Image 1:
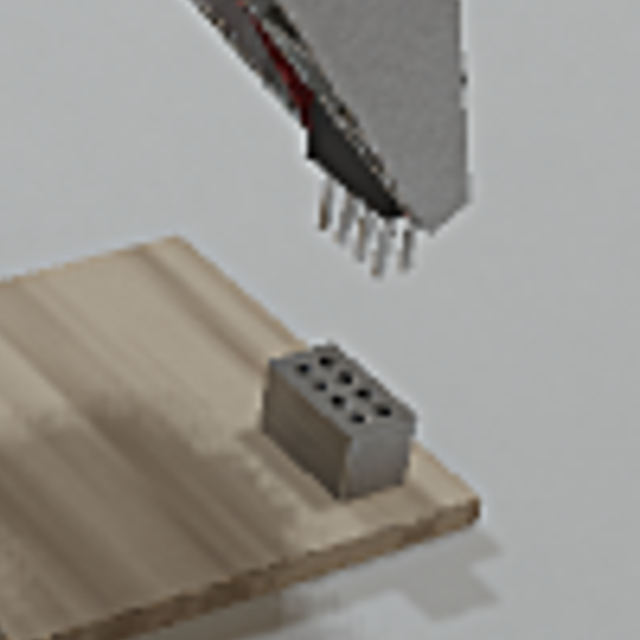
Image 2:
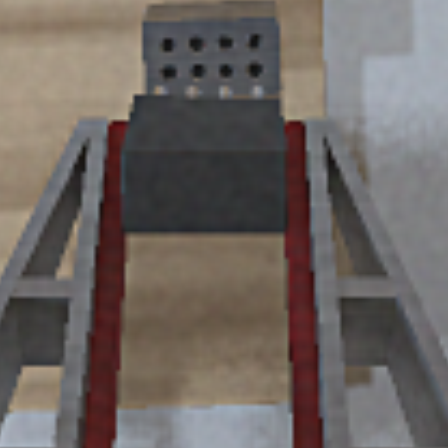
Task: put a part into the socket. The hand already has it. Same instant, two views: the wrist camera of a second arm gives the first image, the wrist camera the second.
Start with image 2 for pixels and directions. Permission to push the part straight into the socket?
Not yet. Twist the part 2° counterclockwise, as seen from its back end. Then push it straight in.
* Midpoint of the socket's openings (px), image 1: [342, 389]
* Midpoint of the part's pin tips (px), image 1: [364, 247]
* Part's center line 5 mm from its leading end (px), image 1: [370, 207]
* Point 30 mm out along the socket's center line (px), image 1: [379, 155]
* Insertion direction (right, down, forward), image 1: [0.00, 0.79, 0.61]
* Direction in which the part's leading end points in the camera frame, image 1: [0.00, 0.79, 0.61]
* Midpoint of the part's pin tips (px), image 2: [209, 108]
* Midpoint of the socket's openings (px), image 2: [211, 58]
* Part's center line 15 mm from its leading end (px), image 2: [206, 157]
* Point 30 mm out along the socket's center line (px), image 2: [206, 143]
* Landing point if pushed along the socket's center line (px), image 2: [212, 59]
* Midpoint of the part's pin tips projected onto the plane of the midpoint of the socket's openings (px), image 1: [341, 389]
